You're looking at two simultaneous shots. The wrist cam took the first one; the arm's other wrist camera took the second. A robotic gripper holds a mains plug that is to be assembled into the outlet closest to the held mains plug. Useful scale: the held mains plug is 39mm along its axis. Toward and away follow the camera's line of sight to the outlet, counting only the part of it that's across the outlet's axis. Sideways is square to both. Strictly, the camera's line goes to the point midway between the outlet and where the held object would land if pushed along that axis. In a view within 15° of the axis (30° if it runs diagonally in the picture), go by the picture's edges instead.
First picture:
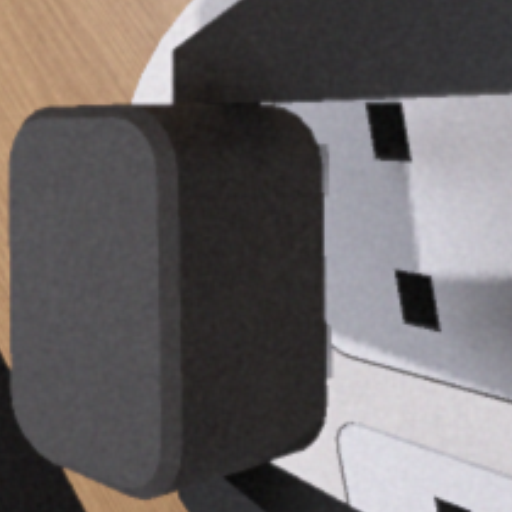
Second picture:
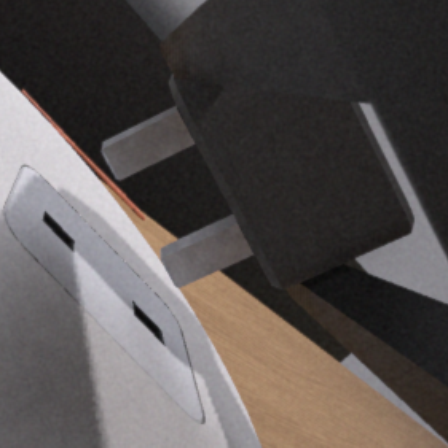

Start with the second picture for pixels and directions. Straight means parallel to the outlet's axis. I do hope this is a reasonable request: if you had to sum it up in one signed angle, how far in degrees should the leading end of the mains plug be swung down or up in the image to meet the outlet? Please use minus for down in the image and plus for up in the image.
-16.0°
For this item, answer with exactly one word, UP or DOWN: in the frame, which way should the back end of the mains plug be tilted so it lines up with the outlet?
UP
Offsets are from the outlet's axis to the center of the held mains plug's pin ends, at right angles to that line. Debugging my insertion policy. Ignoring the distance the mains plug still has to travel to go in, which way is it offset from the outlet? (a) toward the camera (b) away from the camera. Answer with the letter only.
b
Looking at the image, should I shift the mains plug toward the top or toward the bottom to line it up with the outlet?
Shift it toward the bottom of the image.
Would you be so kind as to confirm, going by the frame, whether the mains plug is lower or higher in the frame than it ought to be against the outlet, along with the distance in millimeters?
Higher, 3.7 mm
